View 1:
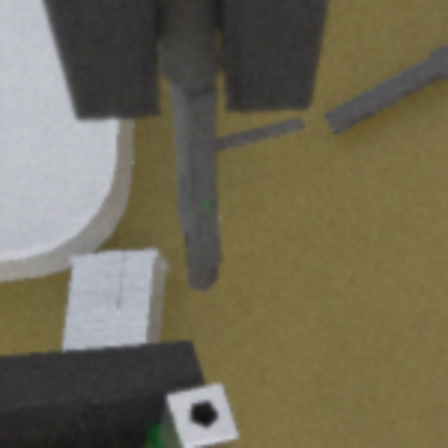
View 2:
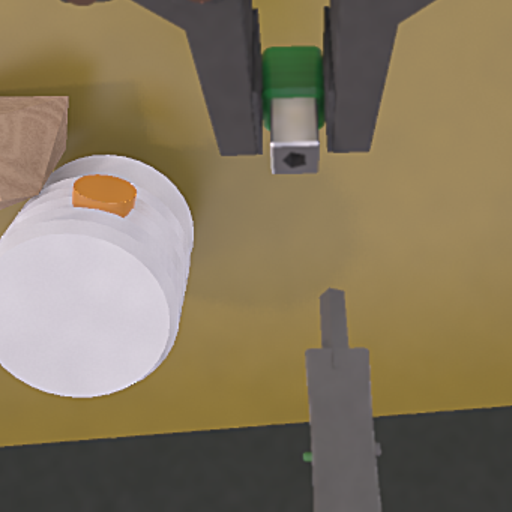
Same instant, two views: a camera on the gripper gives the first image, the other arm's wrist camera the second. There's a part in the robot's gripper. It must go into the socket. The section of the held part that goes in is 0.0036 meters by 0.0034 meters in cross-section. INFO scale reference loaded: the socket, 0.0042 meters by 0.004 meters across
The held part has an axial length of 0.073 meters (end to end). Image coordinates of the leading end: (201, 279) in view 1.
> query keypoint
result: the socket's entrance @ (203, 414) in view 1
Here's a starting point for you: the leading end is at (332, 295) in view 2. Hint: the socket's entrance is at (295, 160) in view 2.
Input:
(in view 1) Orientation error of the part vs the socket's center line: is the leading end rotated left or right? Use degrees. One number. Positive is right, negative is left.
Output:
8
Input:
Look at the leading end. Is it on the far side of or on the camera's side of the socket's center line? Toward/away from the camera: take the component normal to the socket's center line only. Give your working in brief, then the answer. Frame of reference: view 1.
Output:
View 1: leading end at (201, 279), socket at (203, 414)
View 2: leading end at (332, 295), socket at (295, 160)
Let g be the gap along the axis, d the offset away from view 1's camera, and s the offset to the right in view 1
s ≈ -4.5 mm
In view 1 it looks 15.0 mm out along the axis: 0.46 g + 0.89 d + 0.02 s = 15.0
In view 2 it looks 19.0 mm out along the axis: 0.75 g + 0.33 d + 0.57 s = 19.0
Solving: g = 27.6 mm, d = 2.7 mm
Final answer: Far side
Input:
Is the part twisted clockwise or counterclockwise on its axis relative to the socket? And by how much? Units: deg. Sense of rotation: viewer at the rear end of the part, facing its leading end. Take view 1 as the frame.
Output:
0°
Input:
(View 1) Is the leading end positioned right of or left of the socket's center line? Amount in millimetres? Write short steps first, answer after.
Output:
Leading end at (201, 279), socket at (203, 414)
Gap along the axis ≈ 27.5 mm
Pushed straight in, it lands at (175, 386)
Its miss has a component of 34.0 px left
Scale that way ≈ 7.53 px/mm
Offset = 34.0 / 7.53 = 4.5 mm
Final answer: Left, 4.5 mm
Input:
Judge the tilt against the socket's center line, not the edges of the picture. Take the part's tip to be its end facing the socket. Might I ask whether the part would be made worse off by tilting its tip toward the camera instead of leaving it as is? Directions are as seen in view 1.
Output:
No
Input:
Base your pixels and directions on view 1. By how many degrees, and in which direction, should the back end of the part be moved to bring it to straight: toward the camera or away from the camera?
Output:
5°, away from the camera
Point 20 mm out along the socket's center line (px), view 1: (224, 340)
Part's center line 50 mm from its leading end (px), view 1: (188, 16)
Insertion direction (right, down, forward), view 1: [-0.11, 0.60, 0.79]
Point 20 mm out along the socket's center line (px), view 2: (297, 261)
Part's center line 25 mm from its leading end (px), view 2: (344, 470)
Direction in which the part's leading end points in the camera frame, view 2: [0.00, -0.61, 0.80]
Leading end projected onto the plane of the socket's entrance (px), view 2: (323, 149)
